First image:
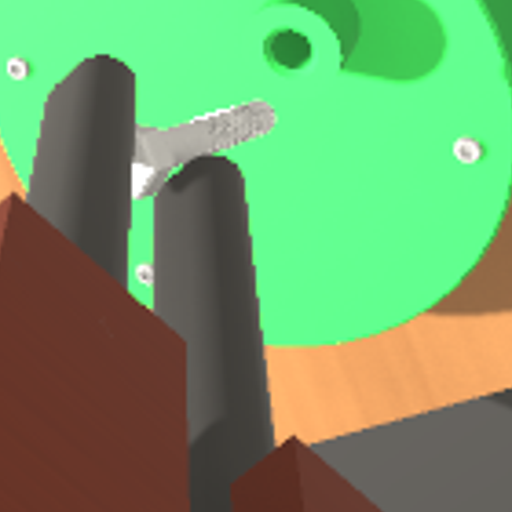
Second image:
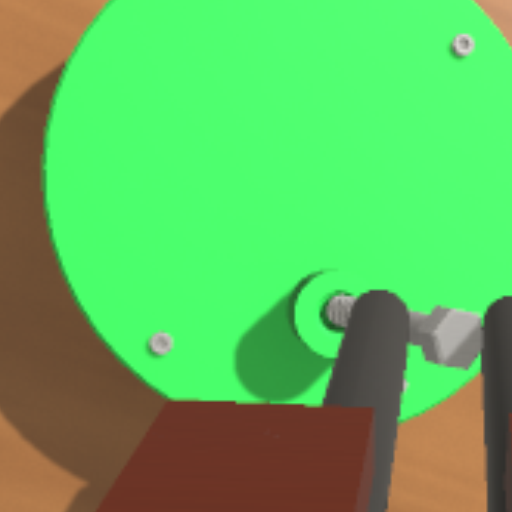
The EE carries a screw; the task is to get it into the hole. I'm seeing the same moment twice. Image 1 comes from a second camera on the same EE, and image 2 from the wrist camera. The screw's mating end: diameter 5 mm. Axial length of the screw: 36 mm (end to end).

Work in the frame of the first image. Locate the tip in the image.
(260, 117)
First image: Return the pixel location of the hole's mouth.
(290, 52)
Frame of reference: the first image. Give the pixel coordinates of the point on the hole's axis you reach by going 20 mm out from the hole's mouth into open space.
(249, 110)
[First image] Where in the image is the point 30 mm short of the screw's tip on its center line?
(150, 155)
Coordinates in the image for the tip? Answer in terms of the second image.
(340, 309)
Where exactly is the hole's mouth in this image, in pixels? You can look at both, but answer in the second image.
(339, 314)
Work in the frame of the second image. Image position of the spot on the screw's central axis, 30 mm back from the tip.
(437, 333)
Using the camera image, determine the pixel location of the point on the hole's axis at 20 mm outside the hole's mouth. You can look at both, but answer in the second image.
(357, 321)
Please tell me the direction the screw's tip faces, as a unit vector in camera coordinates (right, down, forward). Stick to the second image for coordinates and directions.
[-0.55, -0.19, 0.81]
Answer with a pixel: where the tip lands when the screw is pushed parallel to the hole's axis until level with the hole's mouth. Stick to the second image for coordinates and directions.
(326, 305)
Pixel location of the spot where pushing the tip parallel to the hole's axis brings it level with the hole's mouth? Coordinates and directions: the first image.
(292, 69)
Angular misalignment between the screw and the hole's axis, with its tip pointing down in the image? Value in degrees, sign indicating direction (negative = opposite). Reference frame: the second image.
-4.1
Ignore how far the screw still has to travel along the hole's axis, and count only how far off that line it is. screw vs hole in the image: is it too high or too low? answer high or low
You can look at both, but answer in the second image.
high
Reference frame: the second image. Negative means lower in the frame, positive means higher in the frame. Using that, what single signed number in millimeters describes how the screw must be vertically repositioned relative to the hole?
-2 mm
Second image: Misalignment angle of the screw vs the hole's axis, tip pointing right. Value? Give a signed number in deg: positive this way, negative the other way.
-18.0
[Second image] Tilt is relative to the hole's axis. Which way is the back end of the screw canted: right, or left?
It's canted right.
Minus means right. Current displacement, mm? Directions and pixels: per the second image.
2 mm
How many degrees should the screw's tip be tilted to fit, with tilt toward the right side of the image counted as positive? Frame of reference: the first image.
-10.1°
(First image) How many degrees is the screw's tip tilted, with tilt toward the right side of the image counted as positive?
10.1°
